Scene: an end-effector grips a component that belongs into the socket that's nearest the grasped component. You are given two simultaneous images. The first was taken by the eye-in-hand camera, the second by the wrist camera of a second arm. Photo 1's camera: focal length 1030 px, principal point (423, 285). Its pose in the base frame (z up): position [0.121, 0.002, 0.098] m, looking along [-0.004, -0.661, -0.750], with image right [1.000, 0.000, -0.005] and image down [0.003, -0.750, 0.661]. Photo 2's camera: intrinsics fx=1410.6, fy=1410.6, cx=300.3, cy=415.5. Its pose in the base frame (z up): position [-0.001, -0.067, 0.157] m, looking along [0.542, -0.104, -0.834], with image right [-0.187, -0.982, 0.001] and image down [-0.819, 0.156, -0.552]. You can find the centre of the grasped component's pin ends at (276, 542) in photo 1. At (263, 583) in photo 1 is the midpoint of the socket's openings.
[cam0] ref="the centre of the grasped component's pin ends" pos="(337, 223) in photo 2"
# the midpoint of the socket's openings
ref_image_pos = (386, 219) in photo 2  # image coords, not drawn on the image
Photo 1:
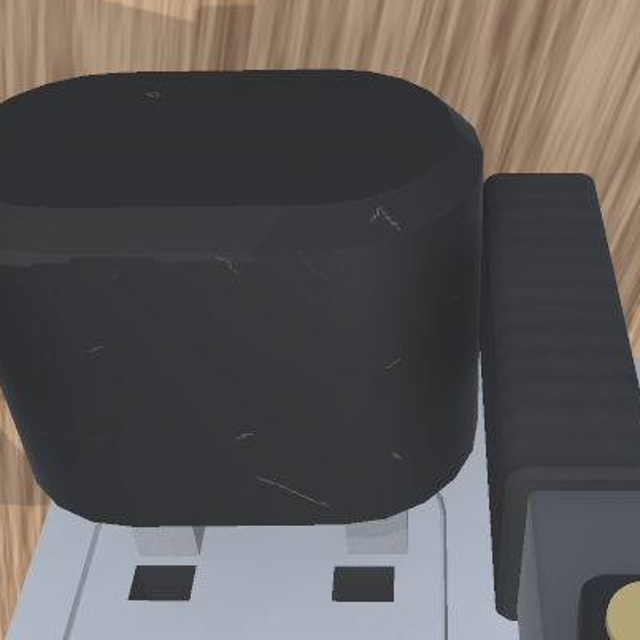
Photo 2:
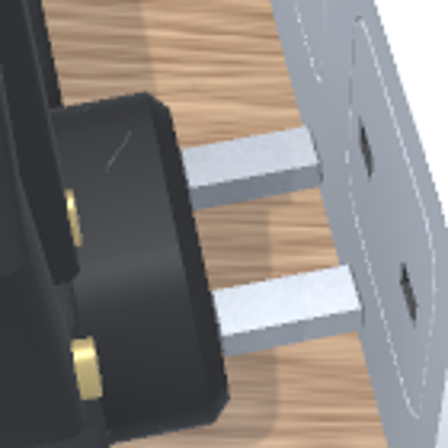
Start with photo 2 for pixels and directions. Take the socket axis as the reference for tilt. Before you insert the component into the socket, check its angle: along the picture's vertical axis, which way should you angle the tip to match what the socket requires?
Down
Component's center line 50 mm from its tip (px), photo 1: (208, 134)
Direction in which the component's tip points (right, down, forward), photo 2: [0.98, -0.20, 0.07]
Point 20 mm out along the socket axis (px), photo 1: (241, 467)
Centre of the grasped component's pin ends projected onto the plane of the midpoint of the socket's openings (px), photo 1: (280, 570)

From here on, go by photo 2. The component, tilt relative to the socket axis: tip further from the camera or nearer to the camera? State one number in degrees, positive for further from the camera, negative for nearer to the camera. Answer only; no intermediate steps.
-1.6
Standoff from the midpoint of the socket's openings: 5.3 mm
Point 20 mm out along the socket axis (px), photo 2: (213, 244)

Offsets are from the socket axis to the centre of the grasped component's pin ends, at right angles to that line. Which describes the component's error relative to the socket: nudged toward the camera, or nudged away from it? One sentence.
It's nudged away from the camera.

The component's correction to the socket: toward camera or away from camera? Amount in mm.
Toward camera, 2.4 mm.

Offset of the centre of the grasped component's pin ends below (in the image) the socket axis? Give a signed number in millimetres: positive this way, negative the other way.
-0.3
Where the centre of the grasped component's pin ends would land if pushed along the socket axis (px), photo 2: (382, 217)
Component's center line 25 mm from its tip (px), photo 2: (124, 264)
